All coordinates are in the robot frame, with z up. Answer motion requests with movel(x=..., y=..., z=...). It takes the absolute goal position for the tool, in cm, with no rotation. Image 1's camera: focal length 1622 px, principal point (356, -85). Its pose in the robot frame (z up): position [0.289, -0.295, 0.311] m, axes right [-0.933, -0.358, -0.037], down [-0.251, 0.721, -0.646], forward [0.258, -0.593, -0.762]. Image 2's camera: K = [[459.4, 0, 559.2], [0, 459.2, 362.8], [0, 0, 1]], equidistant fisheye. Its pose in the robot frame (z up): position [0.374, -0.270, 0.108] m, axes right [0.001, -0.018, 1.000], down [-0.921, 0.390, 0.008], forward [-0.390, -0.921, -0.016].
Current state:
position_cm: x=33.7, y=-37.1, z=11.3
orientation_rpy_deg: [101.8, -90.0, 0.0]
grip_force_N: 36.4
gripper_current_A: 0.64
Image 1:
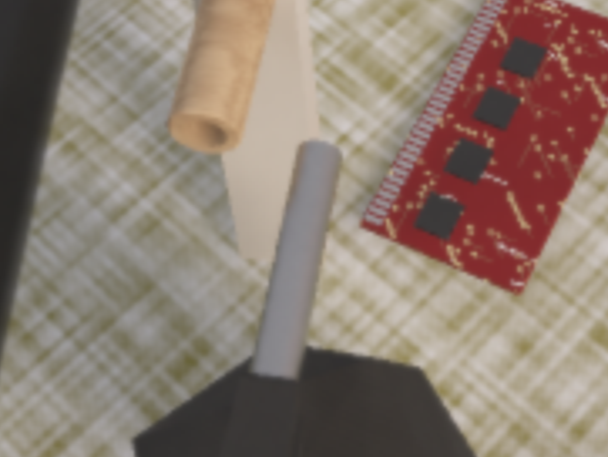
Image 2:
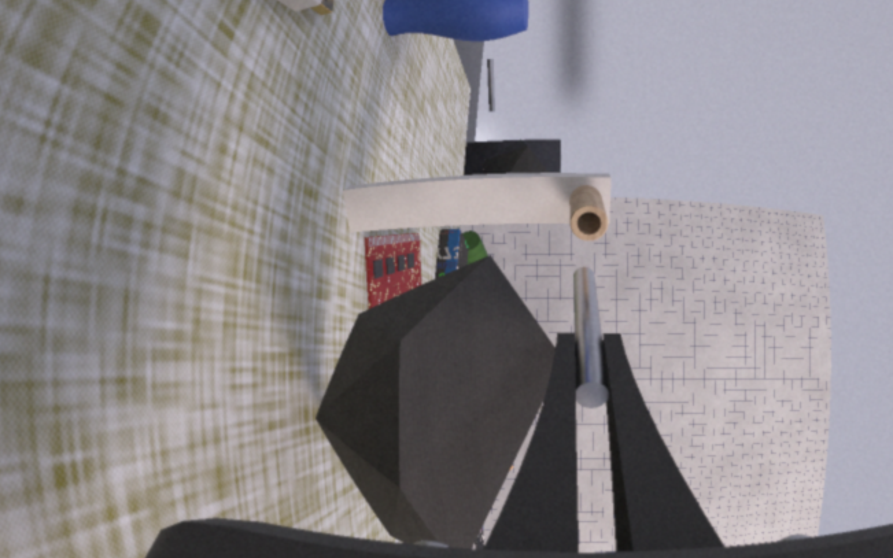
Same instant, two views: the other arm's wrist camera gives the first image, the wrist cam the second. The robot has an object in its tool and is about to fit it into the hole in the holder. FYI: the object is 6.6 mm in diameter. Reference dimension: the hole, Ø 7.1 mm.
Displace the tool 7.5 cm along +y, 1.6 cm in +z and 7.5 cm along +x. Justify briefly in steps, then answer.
Now at x=33.7, y=-37.1, z=11.3
Move by x=7.5, y=7.5, z=1.6
x: 33.7 + 7.5 = 41.2
y: -37.1 + 7.5 = -29.6
z: 11.3 + 1.6 = 12.9
Final answer: movel(x=41.2, y=-29.6, z=12.9)

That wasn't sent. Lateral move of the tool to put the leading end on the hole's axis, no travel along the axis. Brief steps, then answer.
Now at x=33.7, y=-37.1, z=11.3
Move by x=1.7, y=0.3, z=0.1
x: 33.7 + 1.7 = 35.4
y: -37.1 + 0.3 = -36.8
z: 11.3 + 0.1 = 11.4
Final answer: movel(x=35.4, y=-36.8, z=11.4)
